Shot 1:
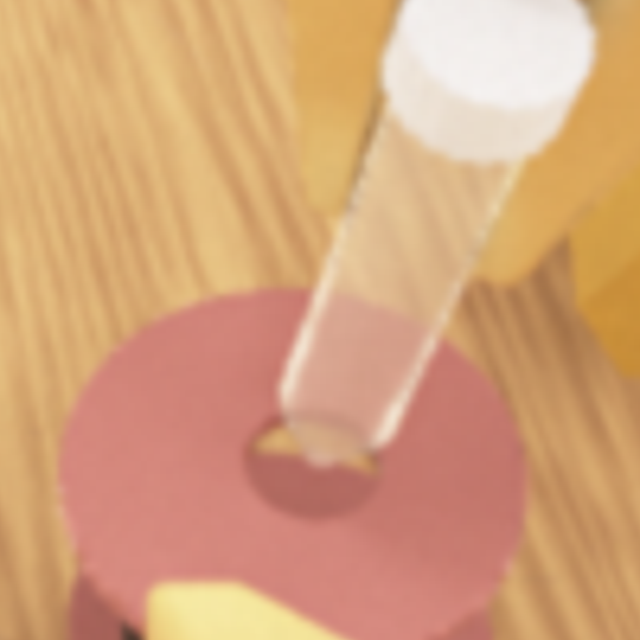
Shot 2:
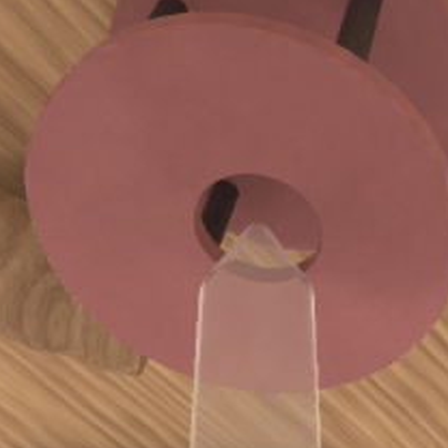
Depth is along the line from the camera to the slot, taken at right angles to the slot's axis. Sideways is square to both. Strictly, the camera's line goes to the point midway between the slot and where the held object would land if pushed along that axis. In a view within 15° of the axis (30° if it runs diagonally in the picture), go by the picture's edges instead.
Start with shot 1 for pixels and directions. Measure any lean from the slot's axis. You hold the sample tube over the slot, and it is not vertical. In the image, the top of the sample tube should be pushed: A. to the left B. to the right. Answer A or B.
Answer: A
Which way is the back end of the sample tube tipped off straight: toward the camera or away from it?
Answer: The back end is tipped toward the camera.
